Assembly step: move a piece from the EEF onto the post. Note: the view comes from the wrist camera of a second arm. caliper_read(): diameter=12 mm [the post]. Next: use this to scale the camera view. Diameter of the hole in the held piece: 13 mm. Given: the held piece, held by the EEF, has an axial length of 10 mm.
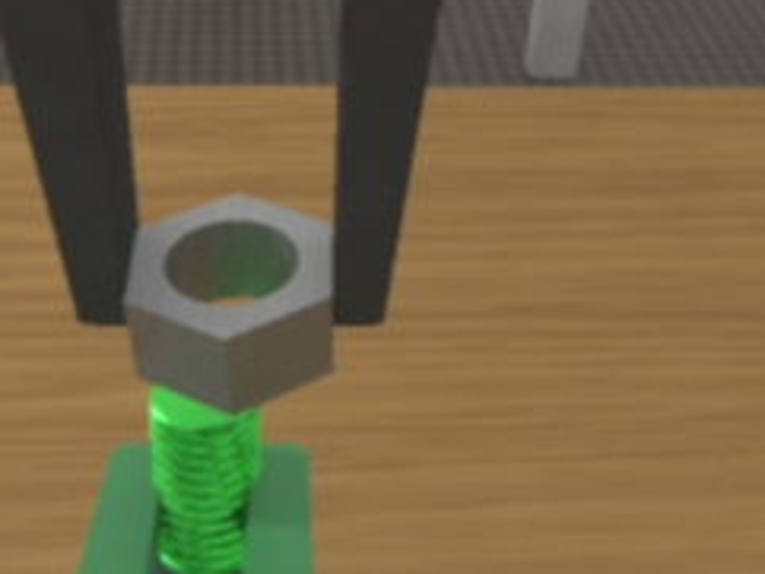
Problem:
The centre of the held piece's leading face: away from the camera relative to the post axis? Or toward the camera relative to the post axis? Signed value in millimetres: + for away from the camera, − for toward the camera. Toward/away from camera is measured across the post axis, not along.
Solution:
-1.8
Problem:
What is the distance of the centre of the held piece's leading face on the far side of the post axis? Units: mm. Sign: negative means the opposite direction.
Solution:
-1.8
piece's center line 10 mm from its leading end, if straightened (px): (237, 255)
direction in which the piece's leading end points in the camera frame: [0.00, 0.79, 0.62]
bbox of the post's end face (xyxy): [148, 360, 257, 428]
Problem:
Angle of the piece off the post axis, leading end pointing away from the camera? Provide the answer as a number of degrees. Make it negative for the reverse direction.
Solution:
6
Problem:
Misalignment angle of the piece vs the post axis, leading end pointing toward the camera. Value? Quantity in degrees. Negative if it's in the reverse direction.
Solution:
-6
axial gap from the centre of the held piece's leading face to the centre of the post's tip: 8.3 mm
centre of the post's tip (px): (203, 393)
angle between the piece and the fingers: 4 degrees
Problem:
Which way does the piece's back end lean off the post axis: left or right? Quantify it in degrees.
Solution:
3 degrees left
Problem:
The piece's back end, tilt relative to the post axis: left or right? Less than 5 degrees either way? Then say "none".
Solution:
none
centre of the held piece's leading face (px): (239, 338)
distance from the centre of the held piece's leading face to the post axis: 4.2 mm
